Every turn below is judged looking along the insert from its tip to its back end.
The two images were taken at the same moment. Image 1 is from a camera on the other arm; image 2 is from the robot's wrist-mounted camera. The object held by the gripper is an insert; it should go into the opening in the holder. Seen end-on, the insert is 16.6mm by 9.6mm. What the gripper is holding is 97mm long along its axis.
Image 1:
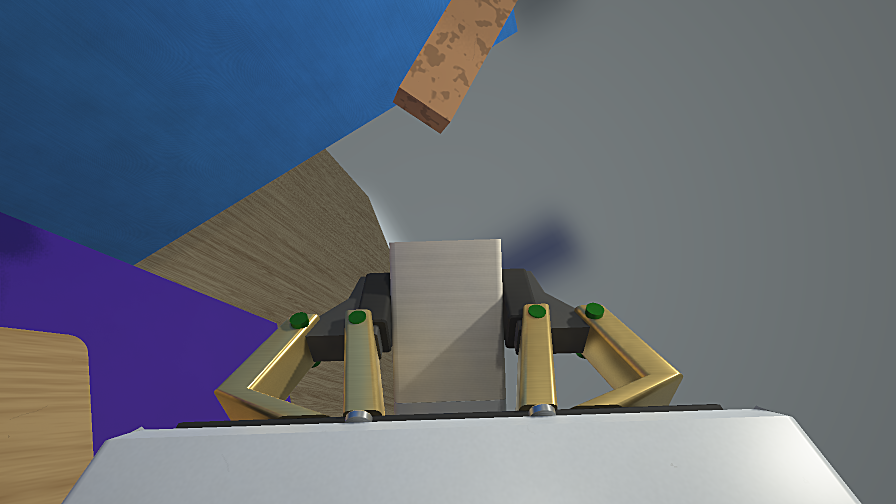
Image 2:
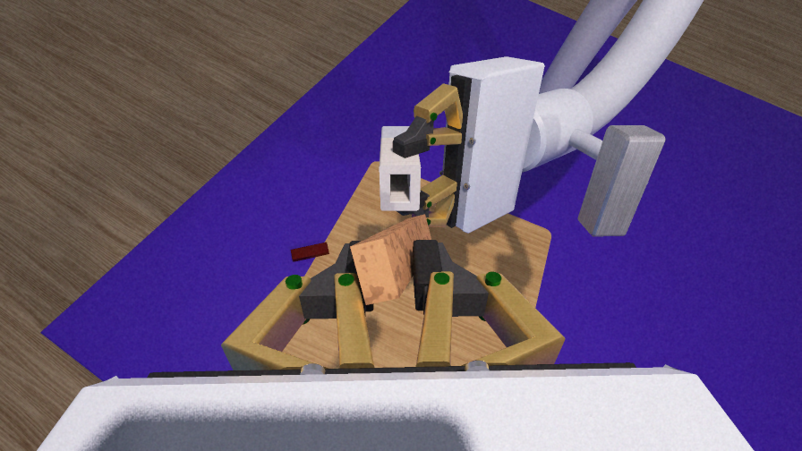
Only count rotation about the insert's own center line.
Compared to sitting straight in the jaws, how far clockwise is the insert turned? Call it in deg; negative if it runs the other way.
14
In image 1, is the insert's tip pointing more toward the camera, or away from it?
toward
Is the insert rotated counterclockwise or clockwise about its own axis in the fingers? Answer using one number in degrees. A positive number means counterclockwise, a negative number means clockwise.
-14
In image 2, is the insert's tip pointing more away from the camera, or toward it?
away
